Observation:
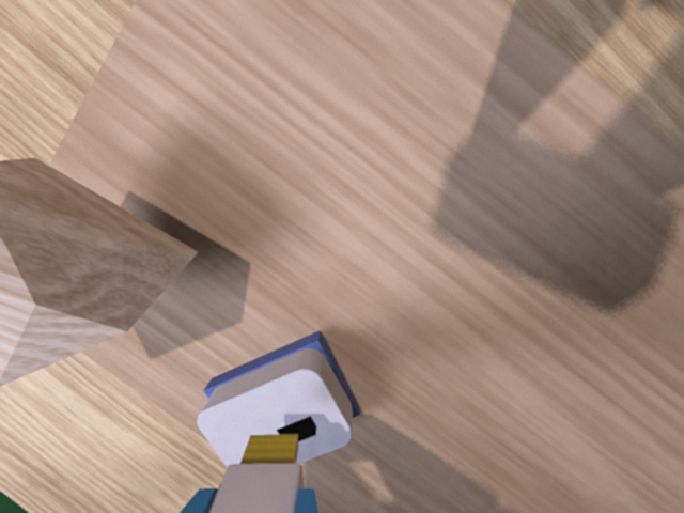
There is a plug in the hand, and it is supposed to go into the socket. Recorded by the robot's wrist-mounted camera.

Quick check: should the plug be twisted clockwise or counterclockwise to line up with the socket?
counterclockwise
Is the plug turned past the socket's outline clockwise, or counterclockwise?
clockwise
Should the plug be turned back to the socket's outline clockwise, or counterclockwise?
counterclockwise
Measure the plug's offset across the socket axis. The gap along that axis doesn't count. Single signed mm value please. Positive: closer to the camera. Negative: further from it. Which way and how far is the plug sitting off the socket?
13.1
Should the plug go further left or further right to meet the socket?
right
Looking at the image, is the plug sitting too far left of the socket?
Yes
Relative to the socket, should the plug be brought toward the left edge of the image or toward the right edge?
It should be brought toward the right edge.
